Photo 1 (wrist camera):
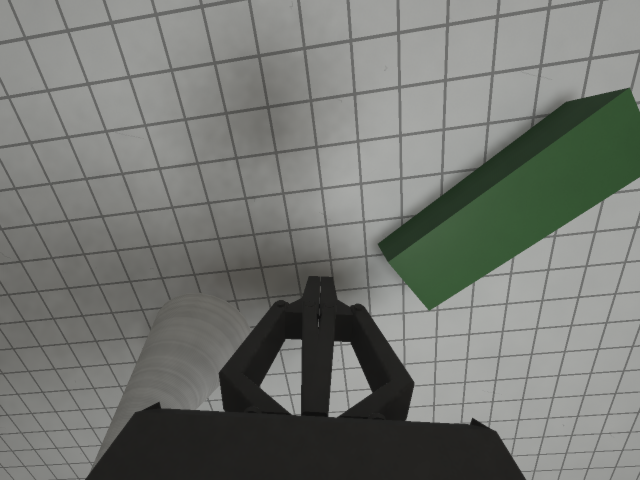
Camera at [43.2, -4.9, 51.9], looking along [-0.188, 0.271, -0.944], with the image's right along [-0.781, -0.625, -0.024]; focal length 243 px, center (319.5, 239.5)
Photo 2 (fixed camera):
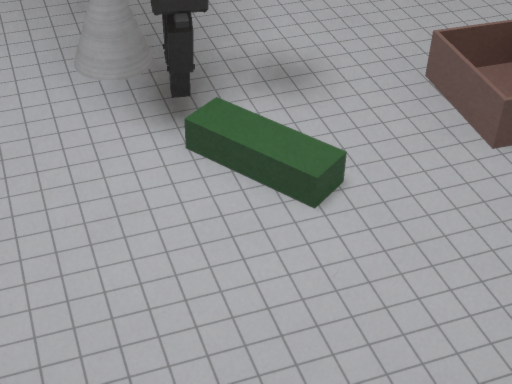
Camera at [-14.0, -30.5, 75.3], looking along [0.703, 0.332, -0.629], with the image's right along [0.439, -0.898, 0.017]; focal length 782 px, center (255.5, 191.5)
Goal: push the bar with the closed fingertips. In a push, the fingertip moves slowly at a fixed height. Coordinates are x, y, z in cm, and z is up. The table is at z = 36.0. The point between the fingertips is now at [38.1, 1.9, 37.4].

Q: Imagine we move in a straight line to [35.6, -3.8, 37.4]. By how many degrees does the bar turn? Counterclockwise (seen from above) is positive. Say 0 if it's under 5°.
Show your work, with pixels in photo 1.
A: The push goes from [320, 287] to [407, 248].
In photo 1, it goes mostly right.
The center of mass is at [494, 210].
The push's line passes through the center of mass.
Pushing right, through the center of mass, slides it with almost no turn.
Answer: 0

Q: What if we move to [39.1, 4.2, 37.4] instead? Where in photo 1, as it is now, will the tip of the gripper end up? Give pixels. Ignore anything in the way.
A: [289, 302]

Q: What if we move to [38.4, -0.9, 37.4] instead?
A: [343, 255]
